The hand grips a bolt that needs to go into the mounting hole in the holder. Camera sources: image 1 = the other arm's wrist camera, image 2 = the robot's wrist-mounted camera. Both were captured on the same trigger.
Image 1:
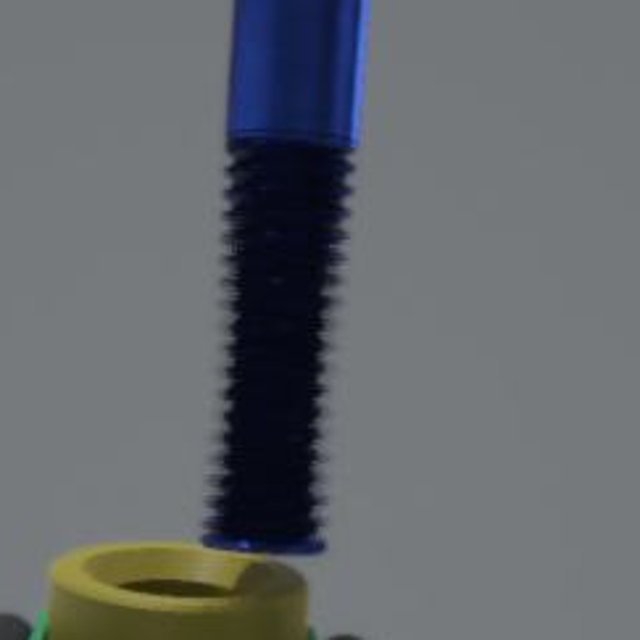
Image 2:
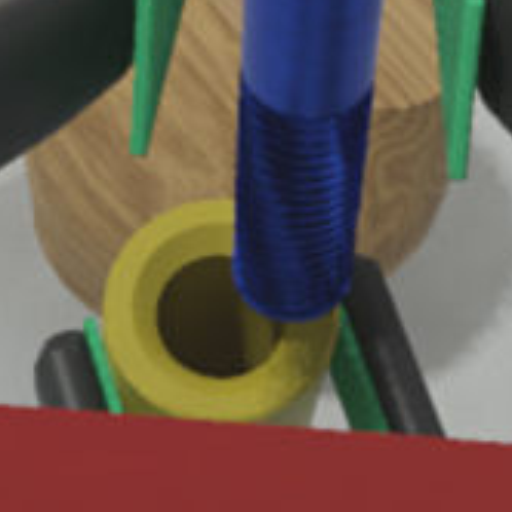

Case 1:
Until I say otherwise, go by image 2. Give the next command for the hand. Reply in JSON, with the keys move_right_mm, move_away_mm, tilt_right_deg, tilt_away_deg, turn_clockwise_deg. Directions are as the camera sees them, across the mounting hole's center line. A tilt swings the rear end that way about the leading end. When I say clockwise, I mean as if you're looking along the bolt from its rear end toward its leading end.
{"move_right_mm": -5.0, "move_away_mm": -3.3, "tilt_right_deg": 4, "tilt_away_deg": -7, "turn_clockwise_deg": 0}
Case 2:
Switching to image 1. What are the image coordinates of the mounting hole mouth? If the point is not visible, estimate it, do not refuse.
[180, 572]
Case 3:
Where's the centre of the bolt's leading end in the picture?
[263, 549]
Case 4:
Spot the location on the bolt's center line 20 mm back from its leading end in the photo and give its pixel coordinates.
[282, 276]
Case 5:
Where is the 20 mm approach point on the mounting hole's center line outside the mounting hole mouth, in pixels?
[197, 300]
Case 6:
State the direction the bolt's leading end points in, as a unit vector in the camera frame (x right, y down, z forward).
[-0.07, 0.99, 0.12]
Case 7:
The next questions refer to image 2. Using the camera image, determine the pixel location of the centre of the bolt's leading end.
[291, 272]
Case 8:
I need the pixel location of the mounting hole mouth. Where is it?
[222, 306]
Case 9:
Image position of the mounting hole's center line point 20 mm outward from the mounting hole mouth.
[238, 206]
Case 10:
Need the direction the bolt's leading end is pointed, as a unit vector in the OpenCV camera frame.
[-0.05, 0.65, 0.76]
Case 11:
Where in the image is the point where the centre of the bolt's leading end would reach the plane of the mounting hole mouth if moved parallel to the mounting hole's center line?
[289, 281]
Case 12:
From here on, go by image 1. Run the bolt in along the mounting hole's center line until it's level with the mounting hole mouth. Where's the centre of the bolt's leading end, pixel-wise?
[261, 575]
